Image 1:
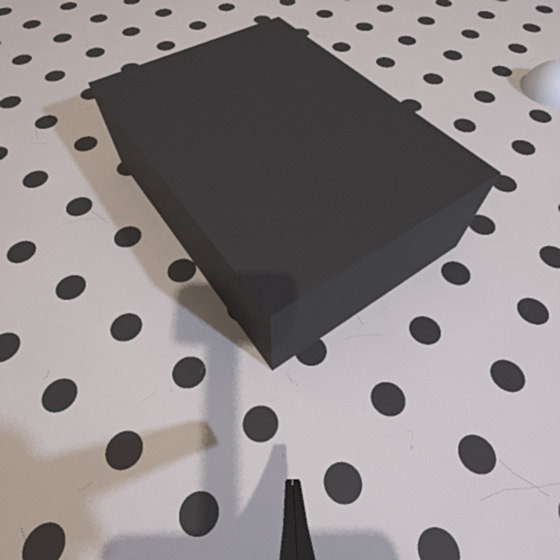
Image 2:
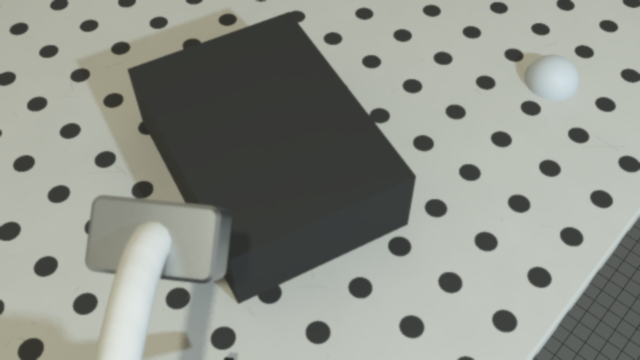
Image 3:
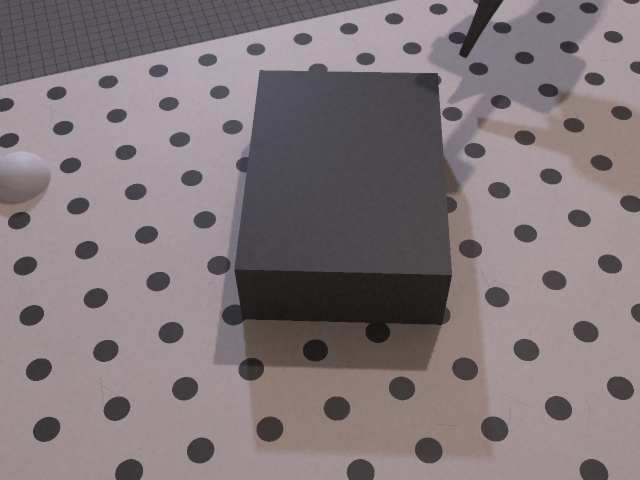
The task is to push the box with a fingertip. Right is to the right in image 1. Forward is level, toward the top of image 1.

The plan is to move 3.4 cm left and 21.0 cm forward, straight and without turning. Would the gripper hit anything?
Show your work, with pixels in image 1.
Path of the gripper's tip: (292, 486) to (230, 102)
Height above the table: 3.2 cm to 3.2 cm
After 5.1 cm, a finger hits the box at (271, 340).
Answer: Yes

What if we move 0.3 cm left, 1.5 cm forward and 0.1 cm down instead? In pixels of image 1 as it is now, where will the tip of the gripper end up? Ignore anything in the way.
(282, 440)

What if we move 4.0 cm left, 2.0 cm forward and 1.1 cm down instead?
(187, 432)

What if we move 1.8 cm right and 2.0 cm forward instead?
(343, 425)

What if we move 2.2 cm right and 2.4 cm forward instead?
(352, 412)
